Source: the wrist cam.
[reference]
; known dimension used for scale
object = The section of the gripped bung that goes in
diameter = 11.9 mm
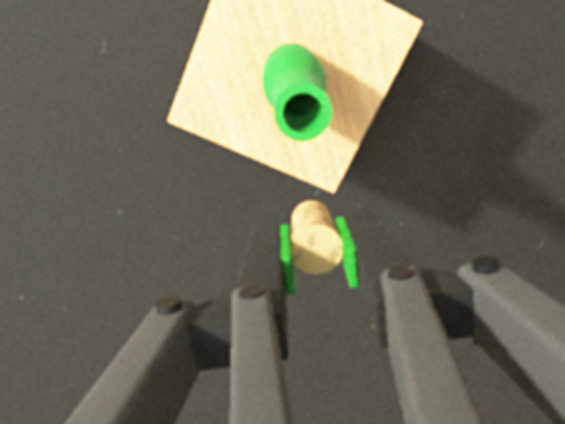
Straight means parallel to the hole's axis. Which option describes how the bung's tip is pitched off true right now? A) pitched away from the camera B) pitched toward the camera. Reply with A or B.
A
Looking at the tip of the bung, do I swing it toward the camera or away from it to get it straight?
Toward
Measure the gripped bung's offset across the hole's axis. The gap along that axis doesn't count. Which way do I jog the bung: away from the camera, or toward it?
toward
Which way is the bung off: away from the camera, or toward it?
away
